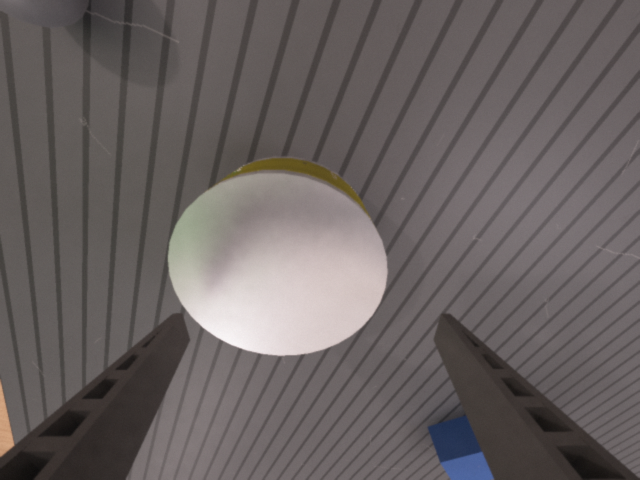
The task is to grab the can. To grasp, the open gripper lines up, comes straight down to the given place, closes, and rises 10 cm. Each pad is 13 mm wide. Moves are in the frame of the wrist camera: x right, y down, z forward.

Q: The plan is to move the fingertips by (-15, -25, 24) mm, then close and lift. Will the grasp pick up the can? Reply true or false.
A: true

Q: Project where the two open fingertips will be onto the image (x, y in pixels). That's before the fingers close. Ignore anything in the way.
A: (180, 255) and (381, 257)

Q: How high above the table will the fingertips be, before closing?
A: 15 mm

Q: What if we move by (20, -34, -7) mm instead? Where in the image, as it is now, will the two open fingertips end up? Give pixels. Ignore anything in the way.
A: (235, 233) and (504, 235)

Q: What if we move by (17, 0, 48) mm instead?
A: (262, 297) and (428, 298)

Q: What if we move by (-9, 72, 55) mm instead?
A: (220, 417) and (378, 416)

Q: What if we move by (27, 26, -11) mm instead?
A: (251, 417) and (533, 415)

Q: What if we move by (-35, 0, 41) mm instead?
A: (160, 300) and (336, 301)

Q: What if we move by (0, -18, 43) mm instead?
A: (228, 266) and (400, 267)
